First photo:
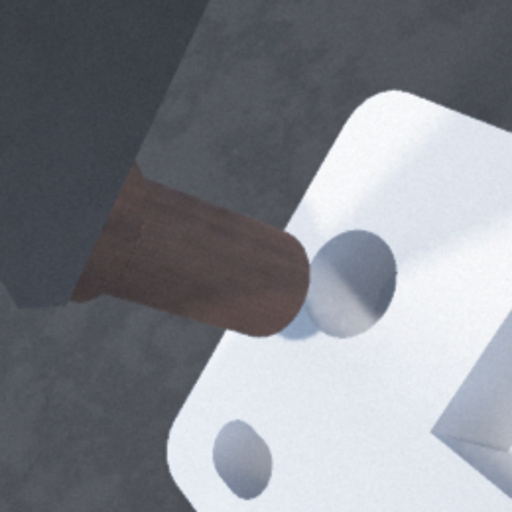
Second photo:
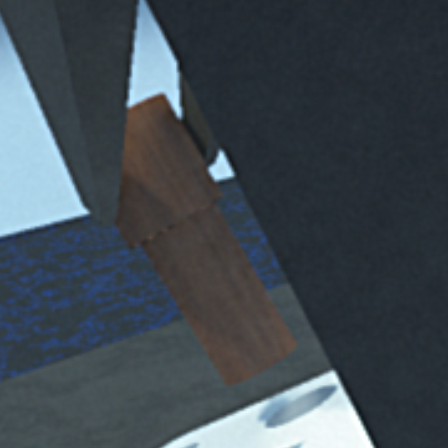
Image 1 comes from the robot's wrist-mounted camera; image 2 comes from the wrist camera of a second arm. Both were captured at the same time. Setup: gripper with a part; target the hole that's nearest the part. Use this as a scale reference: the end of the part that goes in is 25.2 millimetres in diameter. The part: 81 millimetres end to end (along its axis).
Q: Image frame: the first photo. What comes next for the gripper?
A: Shift the part 6 mm toward the top of the picture and 8 mm nearer to the camera. Then guide it straight in.
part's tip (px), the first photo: x=265, y=283
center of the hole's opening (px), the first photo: x=347, y=283
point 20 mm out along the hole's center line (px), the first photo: x=286, y=260
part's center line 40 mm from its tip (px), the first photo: x=128, y=237
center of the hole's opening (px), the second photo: x=301, y=406
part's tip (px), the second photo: x=261, y=363
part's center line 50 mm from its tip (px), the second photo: x=174, y=218
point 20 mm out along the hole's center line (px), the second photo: x=268, y=349
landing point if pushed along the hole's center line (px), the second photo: x=286, y=406
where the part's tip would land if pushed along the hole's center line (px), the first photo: x=312, y=299
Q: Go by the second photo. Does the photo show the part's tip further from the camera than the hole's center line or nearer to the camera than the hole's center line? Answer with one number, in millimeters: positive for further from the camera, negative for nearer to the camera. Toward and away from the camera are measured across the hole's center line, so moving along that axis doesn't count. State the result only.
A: 9
